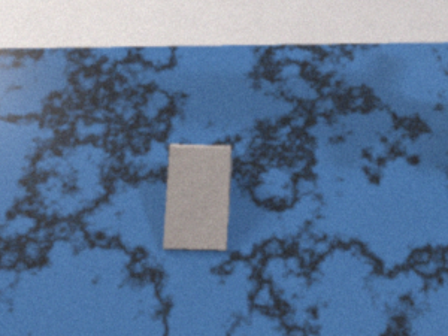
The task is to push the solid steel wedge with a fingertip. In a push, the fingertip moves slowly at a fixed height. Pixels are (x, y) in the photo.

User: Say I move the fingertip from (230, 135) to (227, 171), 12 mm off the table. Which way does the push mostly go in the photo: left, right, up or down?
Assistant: down

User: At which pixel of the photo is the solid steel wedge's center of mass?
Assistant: (199, 187)

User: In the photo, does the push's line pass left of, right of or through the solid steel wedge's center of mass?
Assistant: Right of it

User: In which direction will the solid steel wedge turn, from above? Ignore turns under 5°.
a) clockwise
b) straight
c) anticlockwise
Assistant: a
